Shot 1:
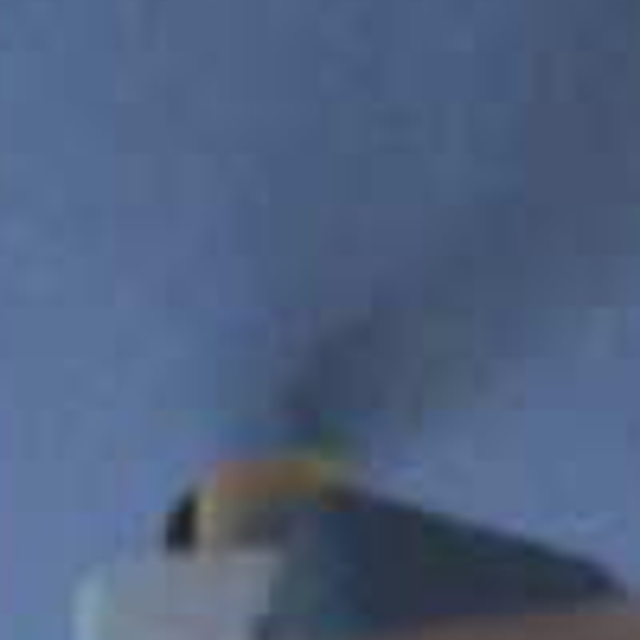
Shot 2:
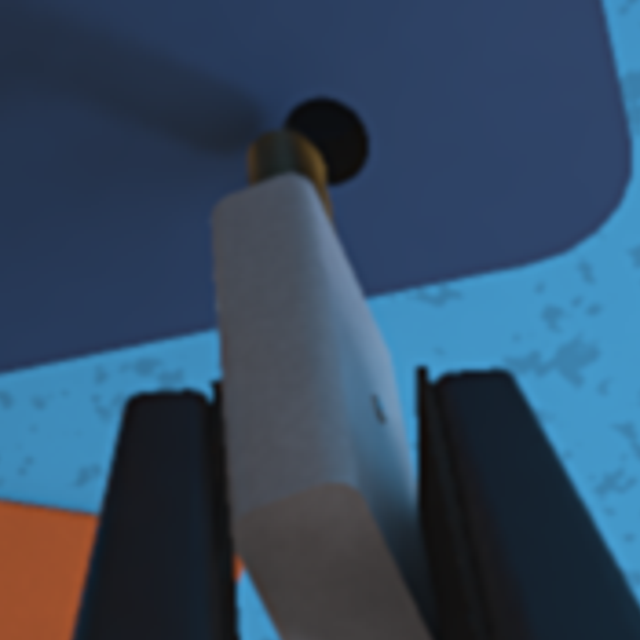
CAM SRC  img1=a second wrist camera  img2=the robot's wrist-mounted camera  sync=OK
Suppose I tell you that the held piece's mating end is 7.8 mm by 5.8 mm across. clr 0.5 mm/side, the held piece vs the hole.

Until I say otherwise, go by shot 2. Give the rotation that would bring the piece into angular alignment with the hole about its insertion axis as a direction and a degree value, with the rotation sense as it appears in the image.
clockwise 8 deg
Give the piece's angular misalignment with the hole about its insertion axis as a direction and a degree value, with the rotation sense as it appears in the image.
anticlockwise 8 deg
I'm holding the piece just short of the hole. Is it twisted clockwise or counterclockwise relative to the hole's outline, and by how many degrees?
Counterclockwise, 8 degrees.
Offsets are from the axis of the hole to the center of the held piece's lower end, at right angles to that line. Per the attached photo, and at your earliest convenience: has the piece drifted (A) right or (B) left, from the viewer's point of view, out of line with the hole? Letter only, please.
B
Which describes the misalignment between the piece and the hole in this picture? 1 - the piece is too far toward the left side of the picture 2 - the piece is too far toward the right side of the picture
1
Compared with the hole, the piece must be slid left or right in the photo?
Right
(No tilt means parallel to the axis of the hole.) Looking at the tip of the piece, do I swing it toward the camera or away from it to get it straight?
Toward
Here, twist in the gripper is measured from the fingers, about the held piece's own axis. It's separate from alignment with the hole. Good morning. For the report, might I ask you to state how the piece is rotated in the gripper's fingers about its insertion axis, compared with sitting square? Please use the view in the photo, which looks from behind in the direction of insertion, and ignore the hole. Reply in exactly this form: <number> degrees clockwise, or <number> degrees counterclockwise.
20 degrees counterclockwise
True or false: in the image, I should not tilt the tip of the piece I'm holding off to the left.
True
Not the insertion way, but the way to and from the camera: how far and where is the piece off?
0.7 mm too close to the camera
